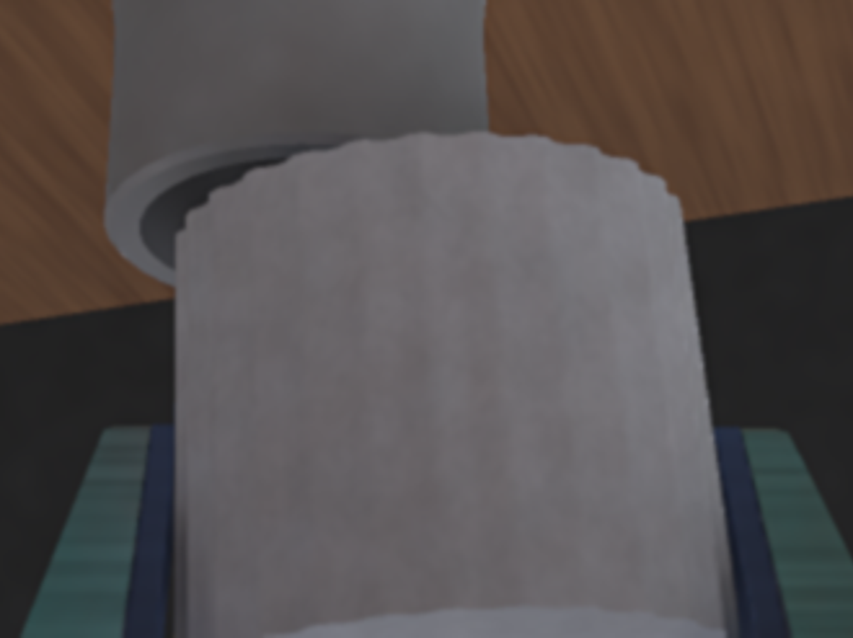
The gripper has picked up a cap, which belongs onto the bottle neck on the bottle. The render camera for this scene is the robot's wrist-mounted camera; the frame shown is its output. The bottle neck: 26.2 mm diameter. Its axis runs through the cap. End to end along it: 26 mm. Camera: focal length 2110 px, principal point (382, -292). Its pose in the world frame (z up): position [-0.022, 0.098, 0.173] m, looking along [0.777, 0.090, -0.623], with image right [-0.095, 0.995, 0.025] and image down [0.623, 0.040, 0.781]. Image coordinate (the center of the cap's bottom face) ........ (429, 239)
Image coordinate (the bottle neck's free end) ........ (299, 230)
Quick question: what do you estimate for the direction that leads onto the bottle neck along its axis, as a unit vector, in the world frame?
[0.00, 0.00, -1.00]
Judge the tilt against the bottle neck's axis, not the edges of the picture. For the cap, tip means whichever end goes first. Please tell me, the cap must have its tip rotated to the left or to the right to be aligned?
To the right.
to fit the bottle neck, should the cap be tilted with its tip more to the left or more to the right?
right
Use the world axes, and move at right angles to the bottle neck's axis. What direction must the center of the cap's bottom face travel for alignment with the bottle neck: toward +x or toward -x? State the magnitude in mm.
+x, 6.0 mm
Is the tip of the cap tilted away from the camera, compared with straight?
No
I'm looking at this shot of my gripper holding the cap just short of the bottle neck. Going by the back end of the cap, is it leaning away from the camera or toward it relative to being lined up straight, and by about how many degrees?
Away from the camera, 3°
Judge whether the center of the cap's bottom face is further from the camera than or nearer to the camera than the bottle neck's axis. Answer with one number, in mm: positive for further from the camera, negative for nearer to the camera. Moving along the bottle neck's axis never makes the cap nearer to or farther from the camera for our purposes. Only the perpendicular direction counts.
-5.2
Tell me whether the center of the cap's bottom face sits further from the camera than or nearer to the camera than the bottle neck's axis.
nearer
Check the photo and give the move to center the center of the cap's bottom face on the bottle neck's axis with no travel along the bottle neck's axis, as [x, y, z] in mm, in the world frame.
[6.0, -7.9, 0.0]
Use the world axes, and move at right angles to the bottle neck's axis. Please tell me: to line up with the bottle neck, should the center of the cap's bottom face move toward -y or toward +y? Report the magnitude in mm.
-y, 7.9 mm
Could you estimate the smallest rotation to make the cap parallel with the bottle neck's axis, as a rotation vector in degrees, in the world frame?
[2, -2, 0]
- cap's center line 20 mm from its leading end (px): (451, 565)
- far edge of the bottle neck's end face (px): (305, 305)
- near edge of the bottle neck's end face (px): (293, 144)
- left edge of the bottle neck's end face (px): (112, 234)
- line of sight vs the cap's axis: 68°
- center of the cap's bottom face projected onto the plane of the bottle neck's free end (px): (427, 192)
